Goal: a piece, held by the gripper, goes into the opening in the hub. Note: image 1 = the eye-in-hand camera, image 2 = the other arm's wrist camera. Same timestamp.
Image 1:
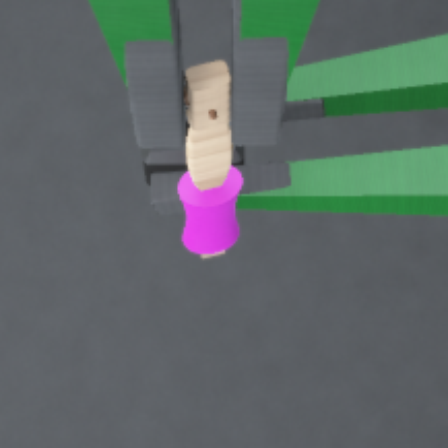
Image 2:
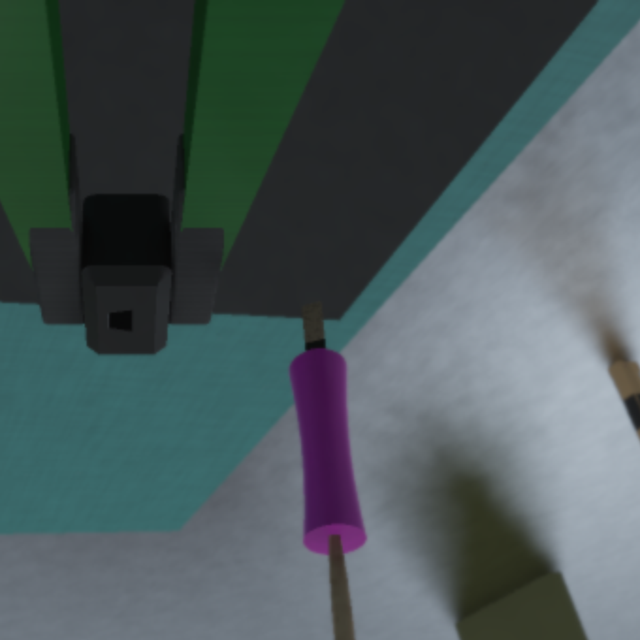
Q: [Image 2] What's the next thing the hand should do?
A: Twist the piece 13 degrees clockwise, as seen from its tail end. Move the piece 0.0310 m left. Then push it straight in.
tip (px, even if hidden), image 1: (211, 250)
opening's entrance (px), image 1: (194, 128)
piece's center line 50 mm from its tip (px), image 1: (209, 162)
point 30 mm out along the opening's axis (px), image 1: (191, 65)
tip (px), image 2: (311, 310)
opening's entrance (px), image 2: (120, 321)
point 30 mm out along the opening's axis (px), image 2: (119, 488)
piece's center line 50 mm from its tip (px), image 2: (342, 612)
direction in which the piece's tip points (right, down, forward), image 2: [0.00, -0.90, 0.43]
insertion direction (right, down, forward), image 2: [0.00, -0.90, 0.43]
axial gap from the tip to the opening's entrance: 0.0001 m
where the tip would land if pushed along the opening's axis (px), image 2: (311, 309)
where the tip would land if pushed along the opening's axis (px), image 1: (211, 251)
